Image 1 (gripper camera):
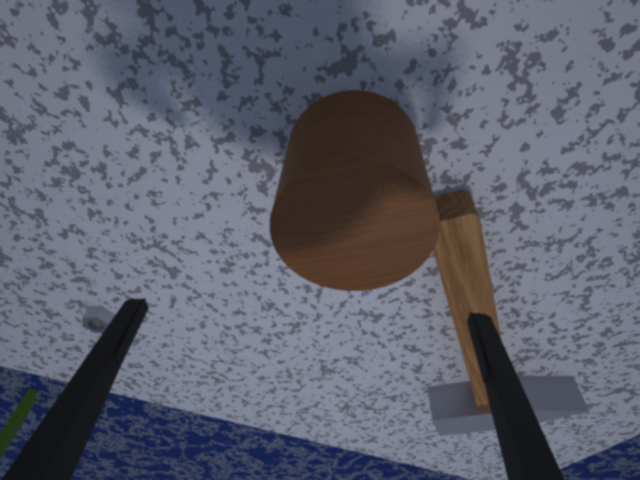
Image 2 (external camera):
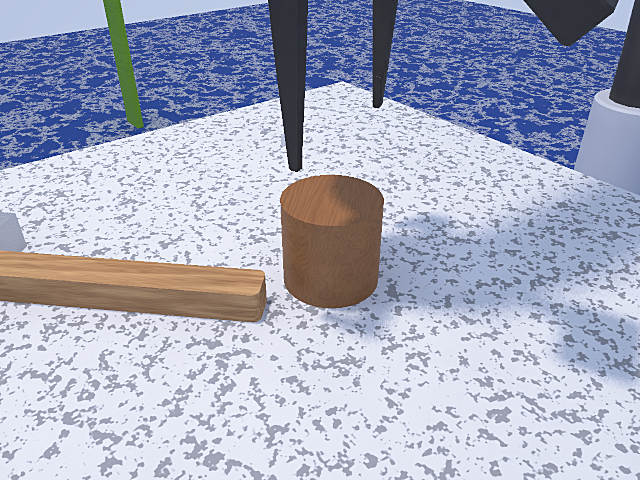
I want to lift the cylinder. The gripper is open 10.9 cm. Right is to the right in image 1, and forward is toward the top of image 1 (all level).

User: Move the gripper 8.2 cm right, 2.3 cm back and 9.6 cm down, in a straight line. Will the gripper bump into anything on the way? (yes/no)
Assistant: yes

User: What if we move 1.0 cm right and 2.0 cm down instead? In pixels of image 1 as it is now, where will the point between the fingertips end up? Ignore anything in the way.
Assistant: (335, 268)

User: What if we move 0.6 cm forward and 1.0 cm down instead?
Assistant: (307, 276)

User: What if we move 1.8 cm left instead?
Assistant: (252, 307)
